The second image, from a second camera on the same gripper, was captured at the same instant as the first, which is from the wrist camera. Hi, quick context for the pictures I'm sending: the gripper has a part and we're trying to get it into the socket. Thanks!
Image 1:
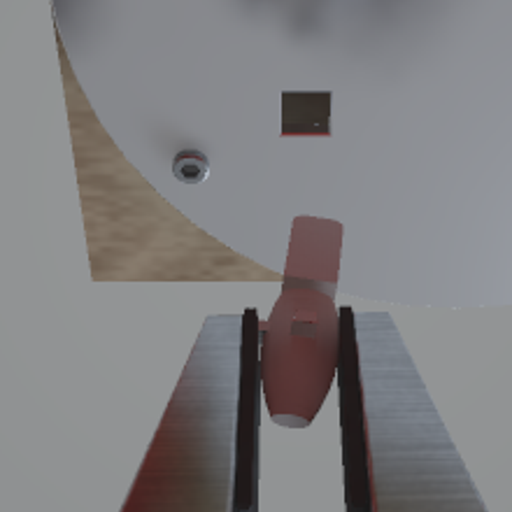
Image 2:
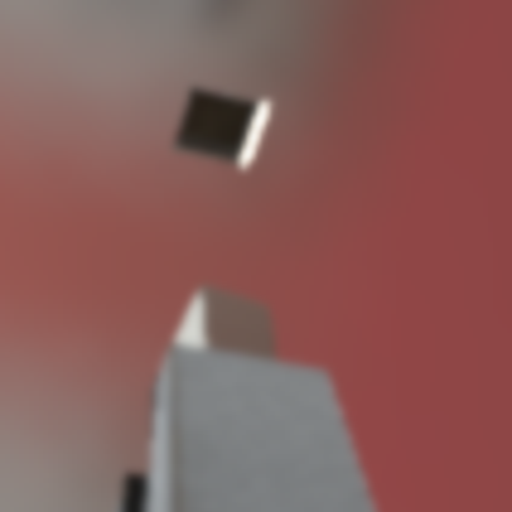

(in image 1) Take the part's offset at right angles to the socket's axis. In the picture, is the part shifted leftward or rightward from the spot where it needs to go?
It's shifted rightward.
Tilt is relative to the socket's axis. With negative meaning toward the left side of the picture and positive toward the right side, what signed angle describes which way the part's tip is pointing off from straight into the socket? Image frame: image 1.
+7°
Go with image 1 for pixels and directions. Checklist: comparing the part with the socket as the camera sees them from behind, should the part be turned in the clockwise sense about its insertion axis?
No
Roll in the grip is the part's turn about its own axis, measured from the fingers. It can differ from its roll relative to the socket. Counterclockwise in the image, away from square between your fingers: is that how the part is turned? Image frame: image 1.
No
